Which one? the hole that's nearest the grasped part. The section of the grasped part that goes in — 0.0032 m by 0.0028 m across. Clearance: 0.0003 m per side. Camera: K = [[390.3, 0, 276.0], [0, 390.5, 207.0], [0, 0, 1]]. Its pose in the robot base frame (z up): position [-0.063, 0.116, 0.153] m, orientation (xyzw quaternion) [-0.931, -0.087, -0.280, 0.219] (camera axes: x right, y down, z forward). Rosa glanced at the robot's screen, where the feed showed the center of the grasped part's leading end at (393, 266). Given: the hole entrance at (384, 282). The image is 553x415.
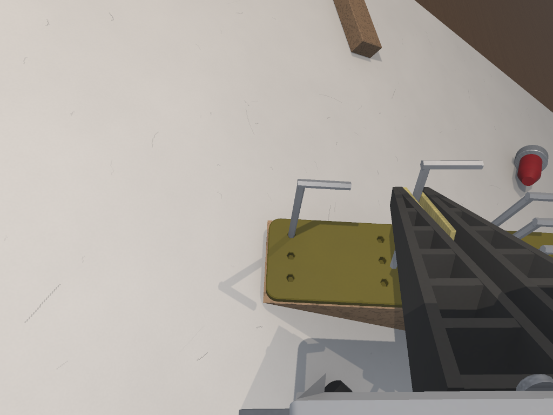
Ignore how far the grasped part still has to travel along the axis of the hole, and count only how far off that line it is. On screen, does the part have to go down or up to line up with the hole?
Down
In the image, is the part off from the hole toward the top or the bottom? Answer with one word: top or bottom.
top
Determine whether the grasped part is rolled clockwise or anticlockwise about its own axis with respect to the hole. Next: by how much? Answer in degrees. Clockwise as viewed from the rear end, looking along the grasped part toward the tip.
Unclear from this view: somewhere between 4.0 degrees clockwise and 30.0 degrees anticlockwise. A closer look or another angle would help.
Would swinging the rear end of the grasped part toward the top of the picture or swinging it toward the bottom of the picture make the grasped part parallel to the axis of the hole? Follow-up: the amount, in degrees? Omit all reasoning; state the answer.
21.2 degrees down
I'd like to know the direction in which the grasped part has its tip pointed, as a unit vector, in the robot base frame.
[0.52, -0.36, -0.77]
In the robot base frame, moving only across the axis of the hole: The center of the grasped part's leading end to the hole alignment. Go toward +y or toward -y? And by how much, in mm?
1.7 mm -y
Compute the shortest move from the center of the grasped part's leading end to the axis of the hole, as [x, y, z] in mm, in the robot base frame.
[1.2, -1.7, 0.8]
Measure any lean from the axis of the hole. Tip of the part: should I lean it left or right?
Left.
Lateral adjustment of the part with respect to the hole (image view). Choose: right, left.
Right
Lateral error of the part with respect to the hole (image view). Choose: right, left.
Left
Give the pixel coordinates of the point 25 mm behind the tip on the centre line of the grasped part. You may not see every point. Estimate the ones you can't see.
(407, 224)
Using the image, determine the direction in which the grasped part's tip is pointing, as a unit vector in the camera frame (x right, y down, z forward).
[-0.01, 0.75, 0.67]
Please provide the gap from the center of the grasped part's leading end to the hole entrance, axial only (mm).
17.9
